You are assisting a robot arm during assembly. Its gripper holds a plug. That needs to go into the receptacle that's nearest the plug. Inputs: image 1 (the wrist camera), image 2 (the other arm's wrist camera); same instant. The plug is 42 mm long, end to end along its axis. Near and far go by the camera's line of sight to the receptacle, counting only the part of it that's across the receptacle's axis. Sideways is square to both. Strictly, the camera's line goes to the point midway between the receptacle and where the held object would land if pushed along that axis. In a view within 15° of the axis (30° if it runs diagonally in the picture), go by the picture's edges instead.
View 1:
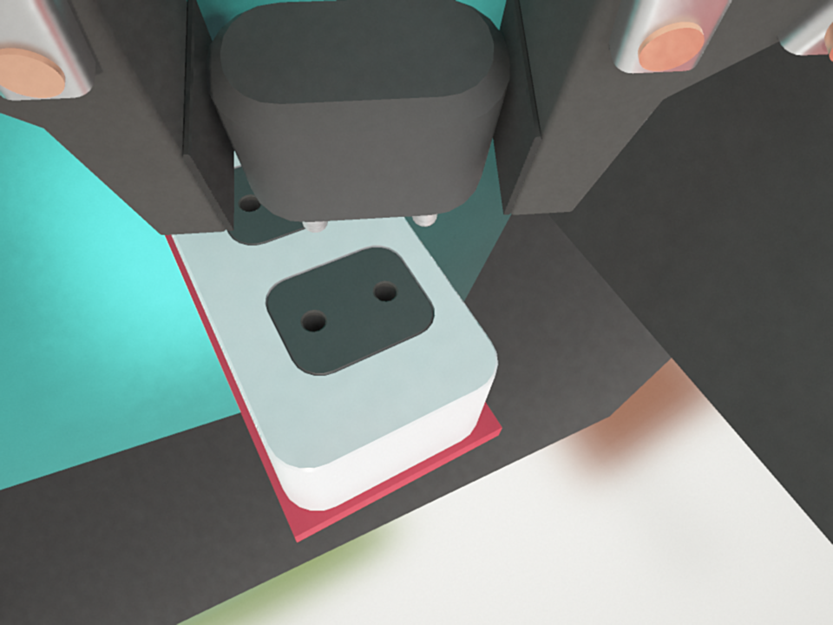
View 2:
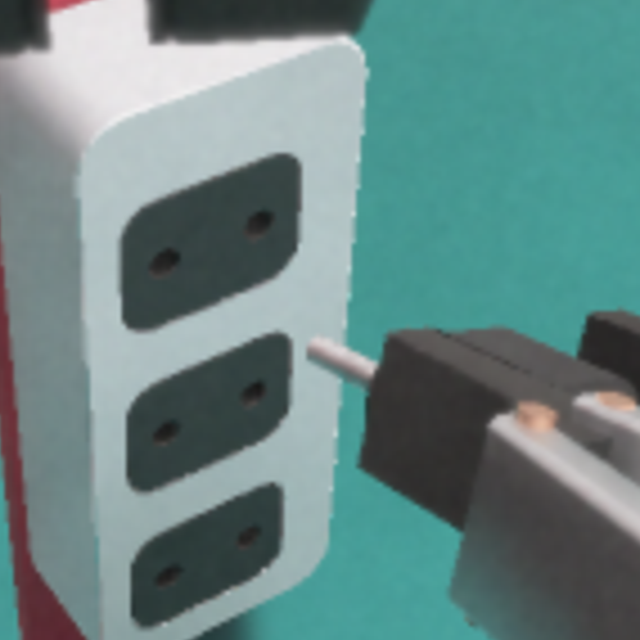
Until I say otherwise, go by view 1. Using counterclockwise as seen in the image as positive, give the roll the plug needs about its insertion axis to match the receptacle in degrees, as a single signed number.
24
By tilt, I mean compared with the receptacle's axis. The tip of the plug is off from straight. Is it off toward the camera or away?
away
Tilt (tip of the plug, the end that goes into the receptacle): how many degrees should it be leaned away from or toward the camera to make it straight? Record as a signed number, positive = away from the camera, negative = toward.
-16°
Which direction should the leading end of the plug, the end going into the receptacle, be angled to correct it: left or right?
left
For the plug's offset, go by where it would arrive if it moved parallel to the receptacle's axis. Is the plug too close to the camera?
Yes.
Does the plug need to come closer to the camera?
No.
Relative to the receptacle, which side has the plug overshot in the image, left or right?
Right
